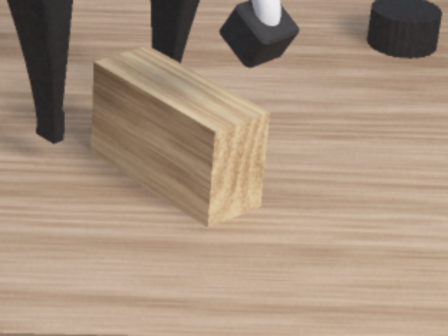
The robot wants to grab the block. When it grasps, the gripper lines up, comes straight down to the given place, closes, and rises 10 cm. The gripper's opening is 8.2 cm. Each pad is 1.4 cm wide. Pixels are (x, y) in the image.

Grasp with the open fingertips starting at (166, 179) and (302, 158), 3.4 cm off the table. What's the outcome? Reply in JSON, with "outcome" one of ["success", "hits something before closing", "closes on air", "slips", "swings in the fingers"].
{"outcome": "slips"}
